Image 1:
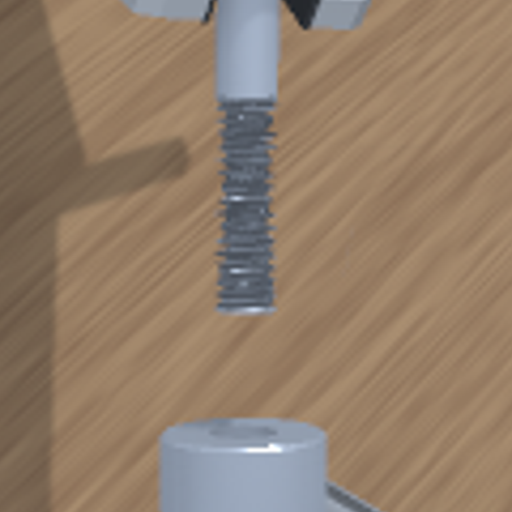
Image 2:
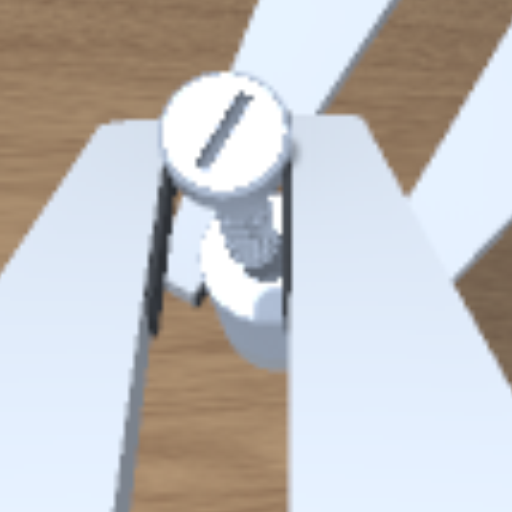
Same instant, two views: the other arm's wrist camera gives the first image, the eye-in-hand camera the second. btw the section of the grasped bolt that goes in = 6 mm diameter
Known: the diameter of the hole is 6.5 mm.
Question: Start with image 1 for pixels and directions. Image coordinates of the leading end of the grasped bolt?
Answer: (246, 311)
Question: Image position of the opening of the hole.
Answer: (243, 431)
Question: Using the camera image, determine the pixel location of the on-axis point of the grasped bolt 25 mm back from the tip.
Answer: (247, 46)
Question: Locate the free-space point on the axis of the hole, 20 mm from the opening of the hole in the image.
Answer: (242, 219)
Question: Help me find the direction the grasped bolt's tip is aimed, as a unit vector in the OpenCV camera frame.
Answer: [-0.01, 0.98, 0.22]
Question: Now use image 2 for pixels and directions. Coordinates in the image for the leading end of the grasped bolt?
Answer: (252, 243)
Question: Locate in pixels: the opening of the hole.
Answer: (266, 256)
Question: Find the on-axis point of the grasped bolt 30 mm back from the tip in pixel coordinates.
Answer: (231, 161)
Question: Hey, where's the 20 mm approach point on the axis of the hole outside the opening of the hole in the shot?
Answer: (256, 210)
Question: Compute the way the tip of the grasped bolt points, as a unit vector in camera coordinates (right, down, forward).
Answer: [0.01, 0.43, 0.90]
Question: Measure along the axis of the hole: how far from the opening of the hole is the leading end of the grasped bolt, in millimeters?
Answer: 11.3 mm
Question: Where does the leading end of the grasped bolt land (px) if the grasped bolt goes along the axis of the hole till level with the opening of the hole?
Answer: (258, 267)
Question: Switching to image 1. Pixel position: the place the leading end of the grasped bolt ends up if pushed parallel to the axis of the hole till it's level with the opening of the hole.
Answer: (246, 428)
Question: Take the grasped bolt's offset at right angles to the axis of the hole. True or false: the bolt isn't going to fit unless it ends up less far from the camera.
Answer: True
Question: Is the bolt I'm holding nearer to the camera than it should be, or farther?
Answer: It's farther than it should be.
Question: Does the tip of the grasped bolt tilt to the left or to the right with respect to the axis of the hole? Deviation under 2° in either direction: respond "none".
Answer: none
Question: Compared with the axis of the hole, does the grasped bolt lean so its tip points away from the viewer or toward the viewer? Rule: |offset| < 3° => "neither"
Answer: neither
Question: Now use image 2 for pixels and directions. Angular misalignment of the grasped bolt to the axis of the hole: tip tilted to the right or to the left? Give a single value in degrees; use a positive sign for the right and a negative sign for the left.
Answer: 0
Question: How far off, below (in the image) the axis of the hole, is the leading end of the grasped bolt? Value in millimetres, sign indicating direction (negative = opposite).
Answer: 1.3
